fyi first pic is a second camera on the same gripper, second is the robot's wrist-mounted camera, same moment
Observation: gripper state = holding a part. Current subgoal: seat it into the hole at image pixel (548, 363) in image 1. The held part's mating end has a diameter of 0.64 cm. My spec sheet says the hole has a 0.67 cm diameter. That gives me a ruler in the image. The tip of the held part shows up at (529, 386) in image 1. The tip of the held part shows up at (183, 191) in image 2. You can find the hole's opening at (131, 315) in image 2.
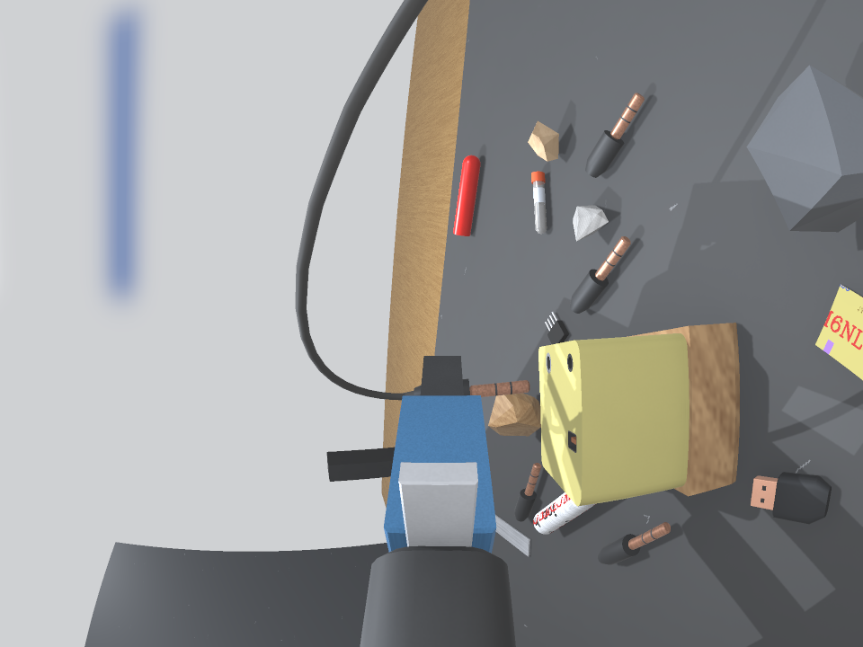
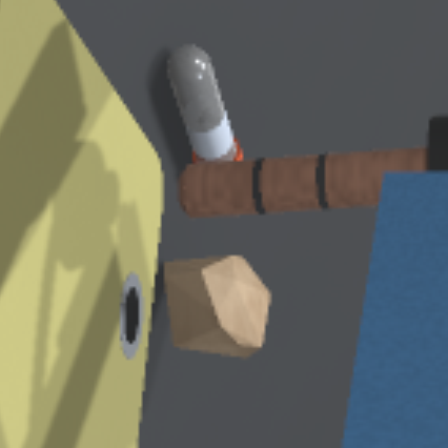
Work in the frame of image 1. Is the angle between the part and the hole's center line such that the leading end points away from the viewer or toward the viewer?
Toward

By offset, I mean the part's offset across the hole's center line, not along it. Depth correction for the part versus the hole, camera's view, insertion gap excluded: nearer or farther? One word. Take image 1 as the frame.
nearer

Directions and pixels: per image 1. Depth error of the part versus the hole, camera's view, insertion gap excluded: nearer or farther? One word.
farther

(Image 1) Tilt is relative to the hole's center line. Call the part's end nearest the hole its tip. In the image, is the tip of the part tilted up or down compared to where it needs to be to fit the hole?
up

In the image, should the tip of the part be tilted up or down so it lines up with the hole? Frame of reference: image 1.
down
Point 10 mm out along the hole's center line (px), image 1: (528, 364)
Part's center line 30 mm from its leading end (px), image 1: (469, 391)
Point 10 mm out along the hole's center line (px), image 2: (213, 313)
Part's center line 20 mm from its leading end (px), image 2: (351, 179)
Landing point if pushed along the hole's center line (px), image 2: (117, 193)
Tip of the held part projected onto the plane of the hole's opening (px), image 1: (544, 384)

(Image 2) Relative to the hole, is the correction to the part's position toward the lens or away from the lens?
Away from the lens

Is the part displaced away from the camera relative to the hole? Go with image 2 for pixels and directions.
No
